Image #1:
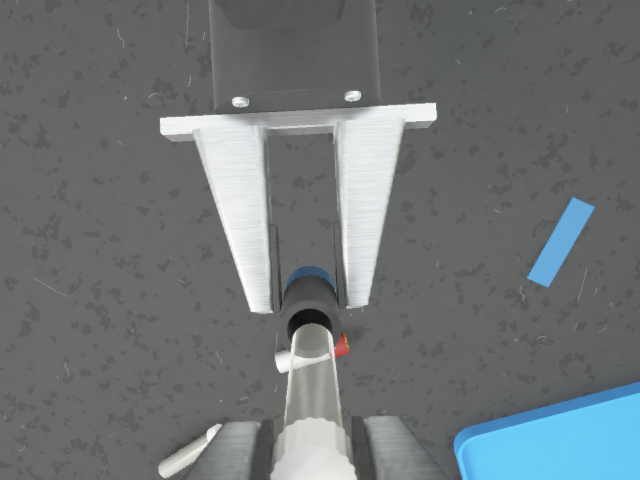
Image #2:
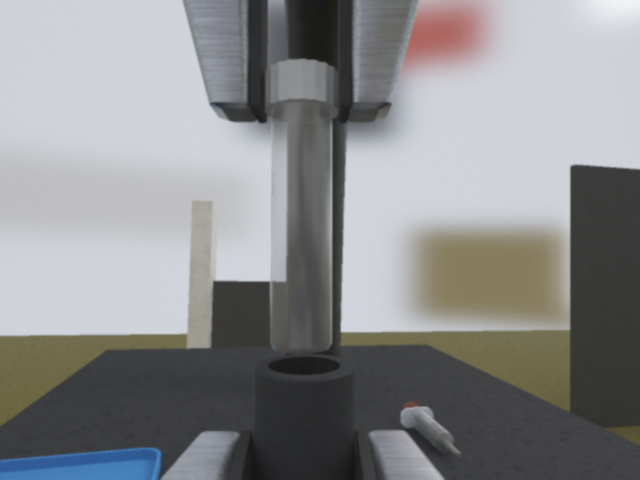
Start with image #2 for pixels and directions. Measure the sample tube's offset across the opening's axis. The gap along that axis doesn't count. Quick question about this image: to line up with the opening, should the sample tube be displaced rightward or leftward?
It should be displaced rightward.
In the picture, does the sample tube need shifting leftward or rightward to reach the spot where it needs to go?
It needs shifting rightward.
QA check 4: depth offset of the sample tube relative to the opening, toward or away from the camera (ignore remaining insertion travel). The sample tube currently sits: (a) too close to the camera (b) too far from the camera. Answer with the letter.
b
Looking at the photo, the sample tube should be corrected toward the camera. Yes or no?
Yes
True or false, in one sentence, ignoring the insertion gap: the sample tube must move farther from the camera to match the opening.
False, it must not move farther from the camera.
